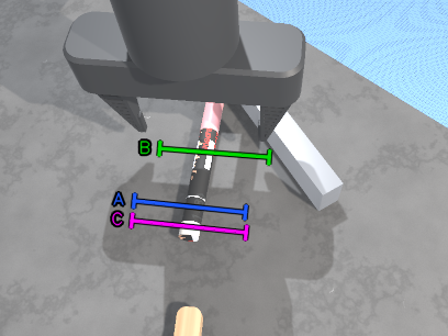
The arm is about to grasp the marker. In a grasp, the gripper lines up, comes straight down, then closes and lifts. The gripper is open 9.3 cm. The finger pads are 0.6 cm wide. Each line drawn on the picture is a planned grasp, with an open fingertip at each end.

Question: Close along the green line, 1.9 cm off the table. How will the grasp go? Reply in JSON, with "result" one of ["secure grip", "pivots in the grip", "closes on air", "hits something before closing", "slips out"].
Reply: {"result": "closes on air"}
